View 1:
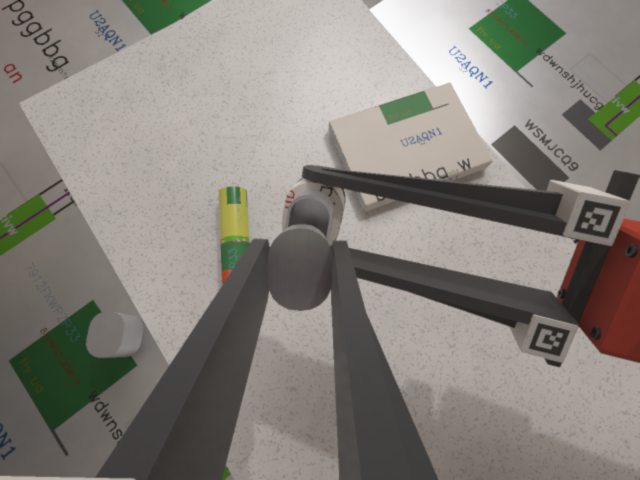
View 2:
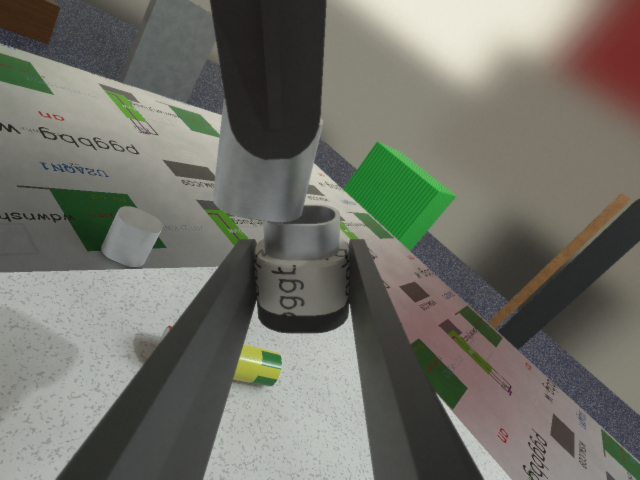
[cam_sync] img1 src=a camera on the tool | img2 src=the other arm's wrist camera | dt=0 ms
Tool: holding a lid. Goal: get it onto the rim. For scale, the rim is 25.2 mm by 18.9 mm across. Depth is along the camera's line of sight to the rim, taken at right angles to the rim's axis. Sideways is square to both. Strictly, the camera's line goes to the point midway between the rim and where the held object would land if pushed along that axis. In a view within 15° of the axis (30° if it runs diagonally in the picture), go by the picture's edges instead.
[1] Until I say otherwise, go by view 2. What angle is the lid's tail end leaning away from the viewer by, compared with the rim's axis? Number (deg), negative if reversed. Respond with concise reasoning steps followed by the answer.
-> Leading end at (258, 203)
10 mm back along its center line: (263, 175)
If it were straight, that would be at (256, 173)
The difference has a component of 1.0 px toward the viewer
At about 0.88 px/mm, that's 1.0 / 0.88 = 1.1 mm
Its tail end leans asin(1.1 / 10) = 6° that way, so its leading end points away from the viewer
Answer: -6
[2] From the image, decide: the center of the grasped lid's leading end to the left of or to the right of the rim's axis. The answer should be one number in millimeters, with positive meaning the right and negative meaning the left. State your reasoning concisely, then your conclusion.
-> Leading end at (258, 203), rim at (301, 214)
Gap along the axis ≈ 3.5 mm
Pushed straight on, it lands at (259, 214)
Its miss has a component of 42.4 px to the left
Scale that way ≈ 3.07 px/mm
Offset = 42.4 / 3.07 = 13.8 mm
Answer: -13.8
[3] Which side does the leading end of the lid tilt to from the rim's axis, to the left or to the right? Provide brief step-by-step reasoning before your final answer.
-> Leading end at (258, 203)
10 mm back along its center line: (263, 175)
If it were straight, that would be at (256, 173)
The difference has a component of 7.0 px to the right
At about 3.23 px/mm, that's 7.0 / 3.23 = 2.2 mm
Its tail end leans asin(2.2 / 10) = 13° that way, so its leading end points to the left
Answer: left
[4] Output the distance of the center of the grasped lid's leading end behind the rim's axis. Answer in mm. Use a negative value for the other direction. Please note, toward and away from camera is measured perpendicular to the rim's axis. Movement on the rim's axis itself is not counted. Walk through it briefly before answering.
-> View 2: leading end at (258, 203), rim at (301, 214)
View 1: leading end at (301, 258), rim at (308, 224)
Let g be the gap along the axis, d the offset away from view 2's camera, and s the offset to the right in view 2
s ≈ -13.8 mm
In view 2 it looks 3.6 mm out along the axis: 0.93 g + 0.36 d + 0.02 s = 3.6
In view 1 it looks 3.8 mm across the axis (right is positive): -0.92 d - 0.38 s = 3.8
Solving: g = 3.6 mm, d = 1.6 mm
Answer: 1.6
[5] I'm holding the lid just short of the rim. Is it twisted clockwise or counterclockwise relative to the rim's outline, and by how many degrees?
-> Counterclockwise, 9 degrees.
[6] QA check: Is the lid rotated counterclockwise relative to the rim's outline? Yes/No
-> Yes
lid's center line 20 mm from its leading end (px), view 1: (300, 265)
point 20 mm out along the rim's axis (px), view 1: (301, 238)
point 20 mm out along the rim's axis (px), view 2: (300, 153)
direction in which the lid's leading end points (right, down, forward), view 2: [-0.23, 0.84, 0.49]
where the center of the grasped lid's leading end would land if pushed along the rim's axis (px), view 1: (302, 255)
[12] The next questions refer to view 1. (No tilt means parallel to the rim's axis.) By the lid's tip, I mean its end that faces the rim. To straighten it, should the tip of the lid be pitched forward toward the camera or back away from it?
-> The tip should be pitched forward toward the camera.
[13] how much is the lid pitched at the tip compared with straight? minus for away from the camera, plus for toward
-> -14°
